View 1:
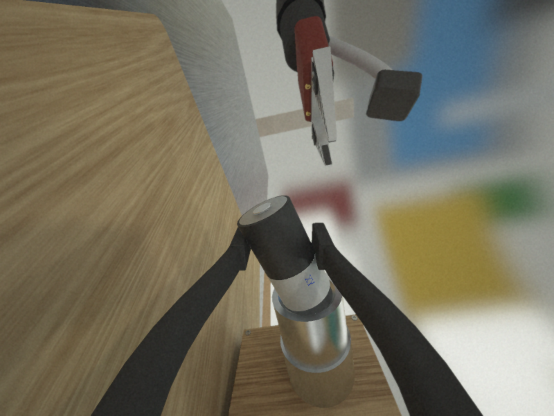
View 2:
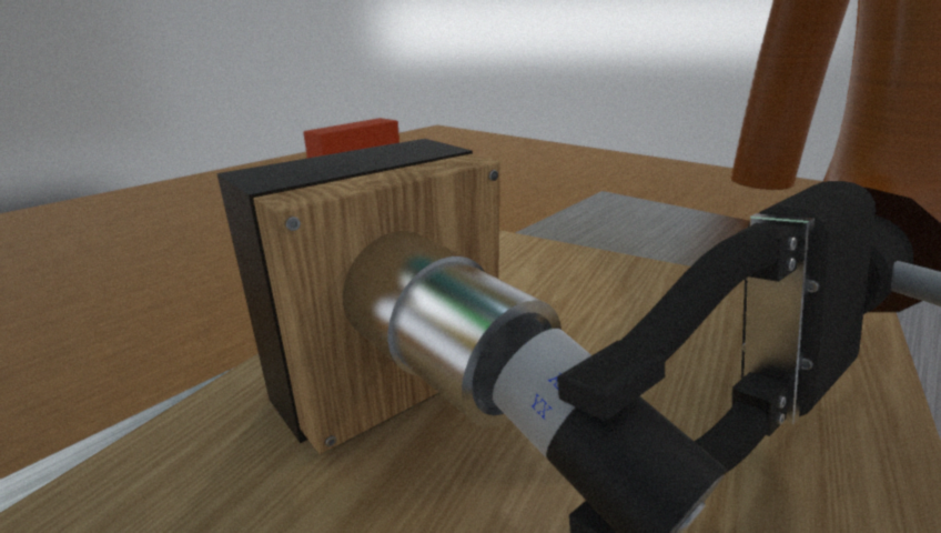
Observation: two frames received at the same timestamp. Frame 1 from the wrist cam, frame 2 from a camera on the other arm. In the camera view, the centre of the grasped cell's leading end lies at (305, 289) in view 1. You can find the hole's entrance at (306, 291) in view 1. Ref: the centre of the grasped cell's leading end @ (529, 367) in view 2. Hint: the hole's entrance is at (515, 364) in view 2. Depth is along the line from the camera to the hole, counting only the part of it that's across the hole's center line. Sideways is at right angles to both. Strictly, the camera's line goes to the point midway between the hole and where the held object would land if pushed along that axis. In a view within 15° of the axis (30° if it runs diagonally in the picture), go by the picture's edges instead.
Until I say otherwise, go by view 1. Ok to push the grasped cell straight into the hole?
No. Swing the grasped cell's back end 14° right, pivoting on its tip. Move the grasped cell 2.6 mm farther from the camera. Then push it straight in.
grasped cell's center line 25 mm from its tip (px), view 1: (289, 259)
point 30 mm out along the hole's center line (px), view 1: (298, 253)
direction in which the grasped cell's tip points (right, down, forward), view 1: [0.43, 0.85, 0.31]
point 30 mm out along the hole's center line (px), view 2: (586, 411)
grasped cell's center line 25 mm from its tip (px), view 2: (586, 420)
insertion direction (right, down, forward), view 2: [-0.64, -0.32, 0.70]
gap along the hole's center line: 4.1 mm
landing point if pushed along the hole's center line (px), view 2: (521, 362)
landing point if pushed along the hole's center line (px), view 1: (306, 294)
